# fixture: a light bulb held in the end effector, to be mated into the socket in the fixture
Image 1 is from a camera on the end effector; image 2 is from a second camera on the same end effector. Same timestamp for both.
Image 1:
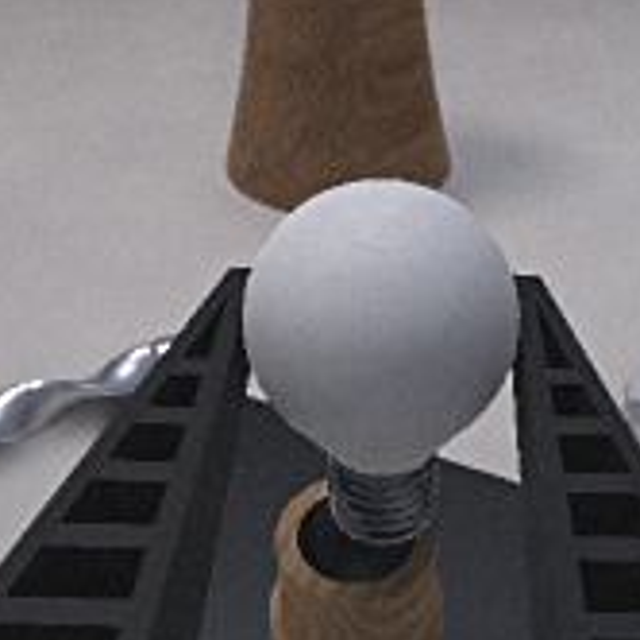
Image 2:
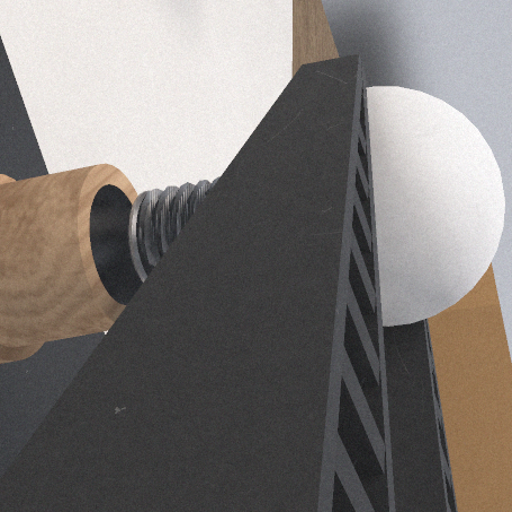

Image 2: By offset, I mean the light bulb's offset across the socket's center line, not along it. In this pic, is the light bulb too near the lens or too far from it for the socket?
Too far

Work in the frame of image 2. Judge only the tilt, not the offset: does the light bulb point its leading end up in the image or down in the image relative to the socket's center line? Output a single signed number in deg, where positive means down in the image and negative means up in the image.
-2

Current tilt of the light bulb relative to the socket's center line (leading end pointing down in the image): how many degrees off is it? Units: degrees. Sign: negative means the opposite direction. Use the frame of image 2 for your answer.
-2

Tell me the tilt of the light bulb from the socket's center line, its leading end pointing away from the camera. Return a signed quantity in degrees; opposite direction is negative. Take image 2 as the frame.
4

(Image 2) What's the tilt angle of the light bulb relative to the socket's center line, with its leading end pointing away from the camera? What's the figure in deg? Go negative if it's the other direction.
4
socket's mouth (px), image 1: x=356, y=533
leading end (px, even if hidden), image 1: x=382, y=503
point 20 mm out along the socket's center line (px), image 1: x=356, y=440
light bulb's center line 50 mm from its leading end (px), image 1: x=381, y=245
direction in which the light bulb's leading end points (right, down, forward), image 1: [-0.02, 0.78, 0.63]
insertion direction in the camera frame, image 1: [-0.03, 0.82, 0.57]
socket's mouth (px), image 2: x=119, y=244
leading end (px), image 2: x=152, y=241
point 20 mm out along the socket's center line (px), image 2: x=245, y=220
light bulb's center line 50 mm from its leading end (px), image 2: x=462, y=193
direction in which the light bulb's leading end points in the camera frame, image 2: [-0.97, 0.16, 0.15]
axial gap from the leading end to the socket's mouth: 3 mm
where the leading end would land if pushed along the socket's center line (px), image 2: x=134, y=245
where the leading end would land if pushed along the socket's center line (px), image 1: x=382, y=516

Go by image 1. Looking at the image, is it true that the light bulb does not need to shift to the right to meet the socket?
Yes

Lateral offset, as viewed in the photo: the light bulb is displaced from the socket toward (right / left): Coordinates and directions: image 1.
Right

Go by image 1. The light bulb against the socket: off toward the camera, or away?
away
